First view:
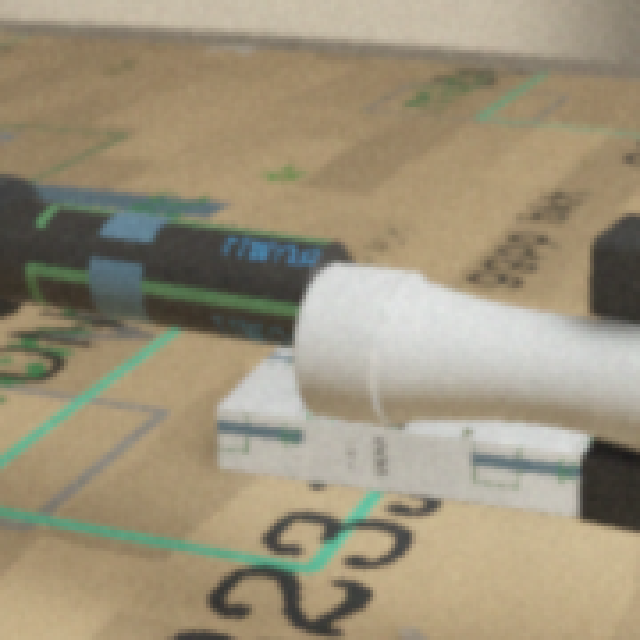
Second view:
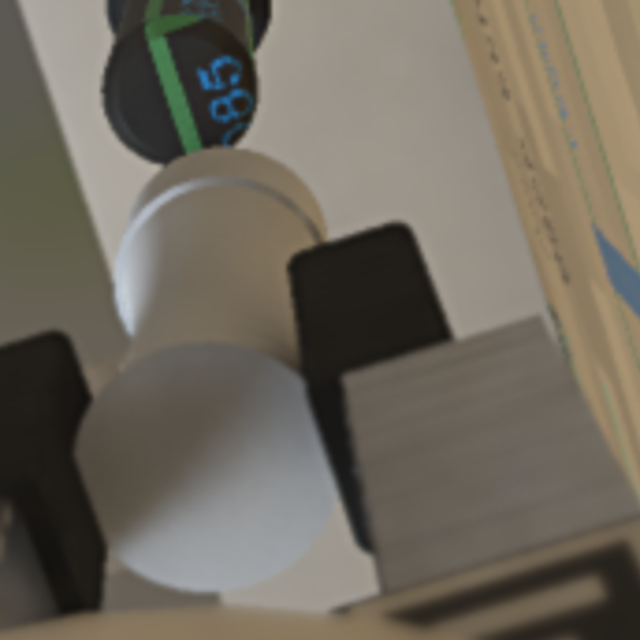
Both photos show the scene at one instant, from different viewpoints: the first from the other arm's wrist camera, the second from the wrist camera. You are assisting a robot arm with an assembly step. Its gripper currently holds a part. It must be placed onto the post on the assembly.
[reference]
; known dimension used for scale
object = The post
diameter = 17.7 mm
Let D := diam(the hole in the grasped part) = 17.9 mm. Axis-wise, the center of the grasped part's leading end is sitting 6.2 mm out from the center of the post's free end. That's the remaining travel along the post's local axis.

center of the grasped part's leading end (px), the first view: (328, 340)
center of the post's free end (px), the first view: (340, 299)
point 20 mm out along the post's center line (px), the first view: (460, 318)
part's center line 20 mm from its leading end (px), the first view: (456, 357)
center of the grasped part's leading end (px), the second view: (226, 245)
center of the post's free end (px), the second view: (179, 95)
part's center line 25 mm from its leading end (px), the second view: (219, 327)
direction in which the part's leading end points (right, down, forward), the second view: [0.02, -0.17, 0.98]
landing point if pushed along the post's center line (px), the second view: (226, 229)
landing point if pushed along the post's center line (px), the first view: (291, 334)
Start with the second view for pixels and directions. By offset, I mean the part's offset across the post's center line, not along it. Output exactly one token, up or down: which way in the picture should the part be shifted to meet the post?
up
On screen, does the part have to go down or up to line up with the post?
Up
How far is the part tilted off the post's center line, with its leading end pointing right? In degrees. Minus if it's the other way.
+2
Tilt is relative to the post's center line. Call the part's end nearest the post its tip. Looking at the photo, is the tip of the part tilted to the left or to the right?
To the right.
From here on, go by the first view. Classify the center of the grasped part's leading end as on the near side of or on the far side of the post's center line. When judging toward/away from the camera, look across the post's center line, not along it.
near side
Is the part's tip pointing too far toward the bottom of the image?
Yes
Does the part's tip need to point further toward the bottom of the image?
No
